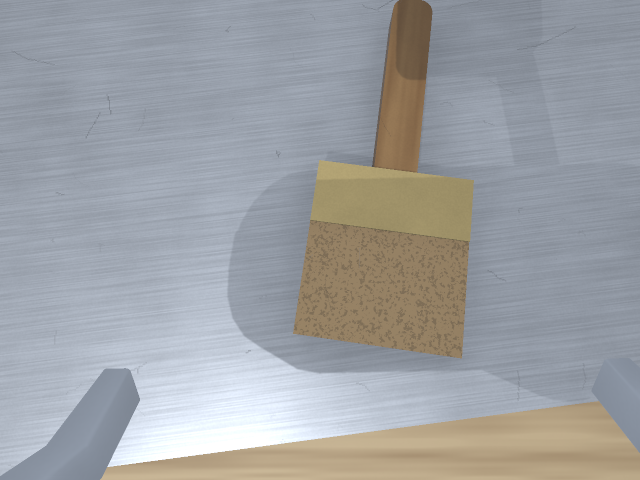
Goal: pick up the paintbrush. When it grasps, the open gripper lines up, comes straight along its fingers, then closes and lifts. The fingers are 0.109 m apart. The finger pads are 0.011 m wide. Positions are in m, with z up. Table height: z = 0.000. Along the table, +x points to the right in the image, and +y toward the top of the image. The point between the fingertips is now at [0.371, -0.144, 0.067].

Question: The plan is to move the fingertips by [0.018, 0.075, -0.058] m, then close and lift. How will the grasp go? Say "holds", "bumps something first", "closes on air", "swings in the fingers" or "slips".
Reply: holds

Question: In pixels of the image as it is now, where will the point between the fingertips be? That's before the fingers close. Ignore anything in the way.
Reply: [388, 173]

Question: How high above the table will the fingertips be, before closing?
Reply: 0.009 m

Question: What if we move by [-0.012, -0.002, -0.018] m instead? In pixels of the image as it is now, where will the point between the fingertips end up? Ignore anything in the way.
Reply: [316, 381]

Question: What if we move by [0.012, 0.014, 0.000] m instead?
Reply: [412, 320]

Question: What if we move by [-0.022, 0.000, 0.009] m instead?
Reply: [268, 386]

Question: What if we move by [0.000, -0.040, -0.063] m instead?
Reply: [350, 469]

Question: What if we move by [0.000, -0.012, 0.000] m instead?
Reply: [367, 437]

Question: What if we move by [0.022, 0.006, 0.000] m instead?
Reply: [455, 352]

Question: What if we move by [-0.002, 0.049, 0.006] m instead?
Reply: [355, 175]
